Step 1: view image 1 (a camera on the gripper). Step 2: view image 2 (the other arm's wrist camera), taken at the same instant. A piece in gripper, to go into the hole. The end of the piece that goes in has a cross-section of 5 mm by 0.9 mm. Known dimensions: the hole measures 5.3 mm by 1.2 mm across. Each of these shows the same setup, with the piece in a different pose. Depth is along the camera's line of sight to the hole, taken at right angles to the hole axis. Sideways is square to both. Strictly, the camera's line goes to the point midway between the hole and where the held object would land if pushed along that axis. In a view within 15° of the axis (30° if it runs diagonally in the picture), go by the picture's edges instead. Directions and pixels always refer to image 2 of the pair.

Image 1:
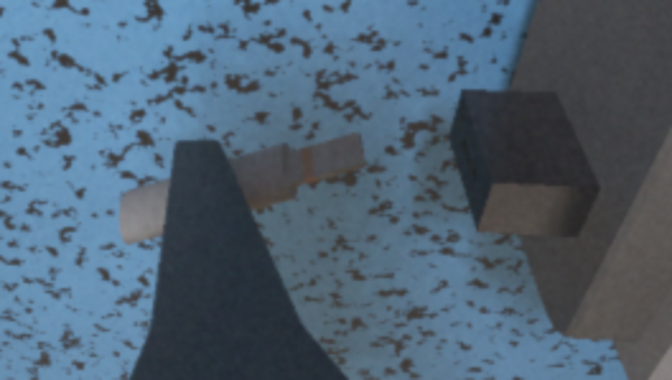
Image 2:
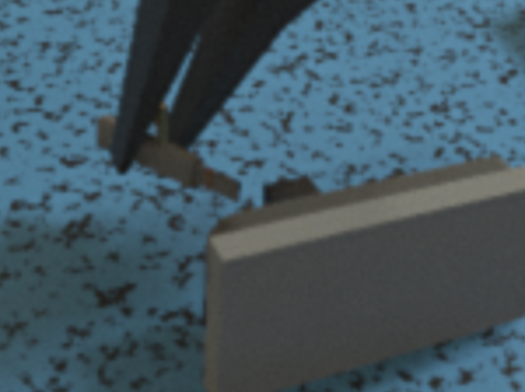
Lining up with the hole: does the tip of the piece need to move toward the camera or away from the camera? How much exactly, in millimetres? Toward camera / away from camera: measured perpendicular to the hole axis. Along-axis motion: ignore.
Toward, 1.2 mm

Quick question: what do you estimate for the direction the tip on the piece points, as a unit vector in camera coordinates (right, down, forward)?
[0.79, 0.44, -0.43]

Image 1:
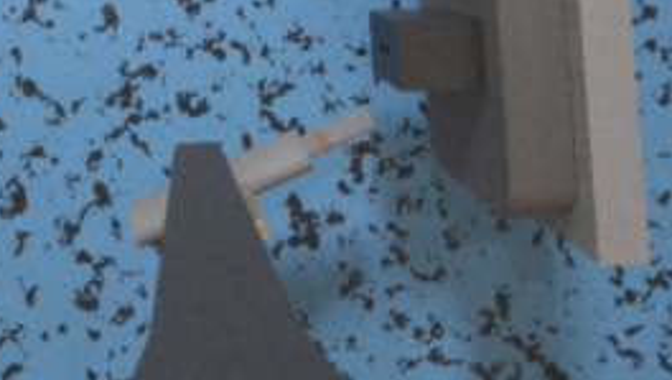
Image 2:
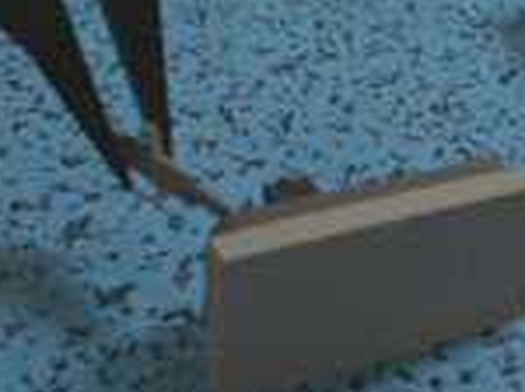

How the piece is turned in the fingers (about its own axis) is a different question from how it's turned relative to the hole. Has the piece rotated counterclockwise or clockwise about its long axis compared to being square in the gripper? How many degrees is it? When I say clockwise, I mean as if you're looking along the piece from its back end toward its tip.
Counterclockwise, 3.6 degrees

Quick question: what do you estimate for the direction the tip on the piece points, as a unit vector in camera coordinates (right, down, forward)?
[0.68, 0.52, -0.51]

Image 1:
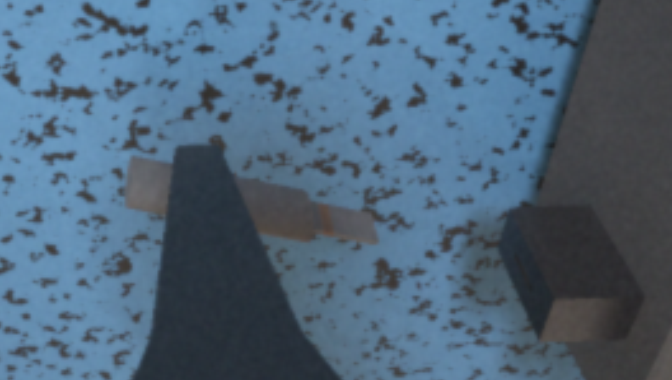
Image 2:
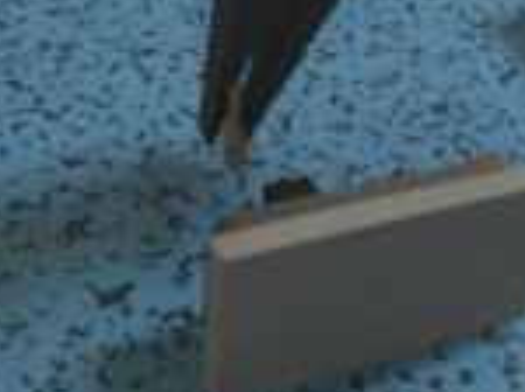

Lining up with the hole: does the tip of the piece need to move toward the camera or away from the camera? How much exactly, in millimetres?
Toward, 6.4 mm

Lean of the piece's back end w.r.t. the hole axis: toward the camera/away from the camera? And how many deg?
Away, 10.6 degrees

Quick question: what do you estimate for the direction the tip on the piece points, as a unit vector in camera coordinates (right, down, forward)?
[0.09, 0.69, -0.72]

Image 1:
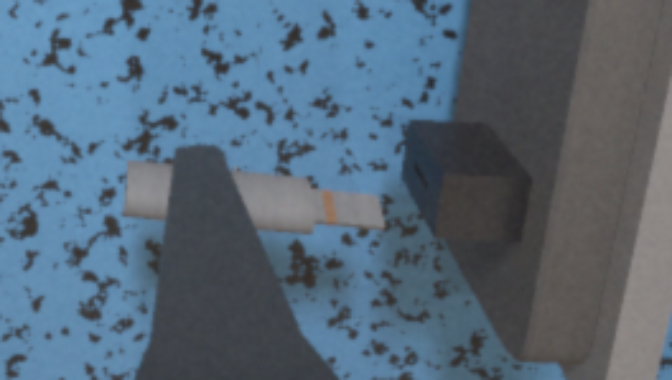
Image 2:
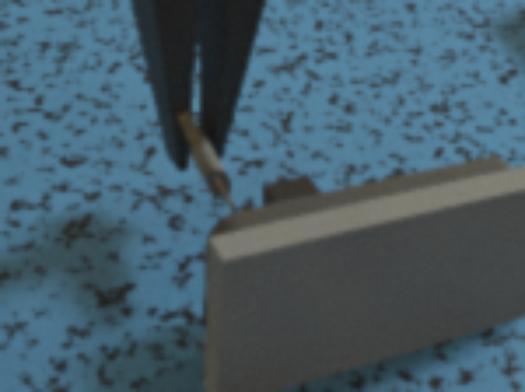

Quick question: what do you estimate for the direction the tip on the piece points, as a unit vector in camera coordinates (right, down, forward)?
[0.31, 0.69, -0.65]

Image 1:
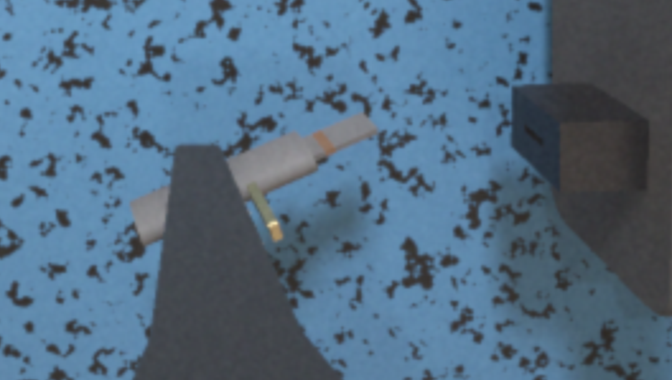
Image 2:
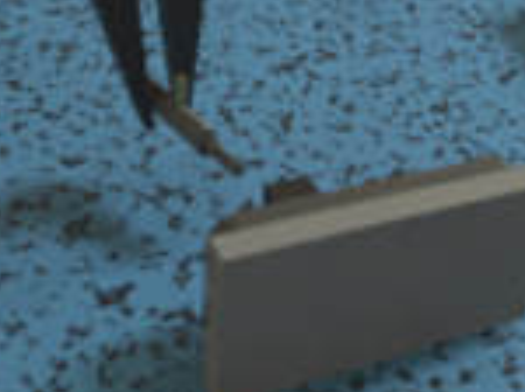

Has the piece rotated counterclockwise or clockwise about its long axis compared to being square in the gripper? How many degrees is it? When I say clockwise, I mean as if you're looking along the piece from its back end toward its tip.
Counterclockwise, 1.6 degrees

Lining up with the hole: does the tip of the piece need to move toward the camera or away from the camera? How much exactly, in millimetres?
Toward, 5.2 mm

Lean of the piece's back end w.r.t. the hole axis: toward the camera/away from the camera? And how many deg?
Toward, 16.8 degrees

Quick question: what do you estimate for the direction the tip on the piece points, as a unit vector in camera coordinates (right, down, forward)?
[0.62, 0.66, -0.42]
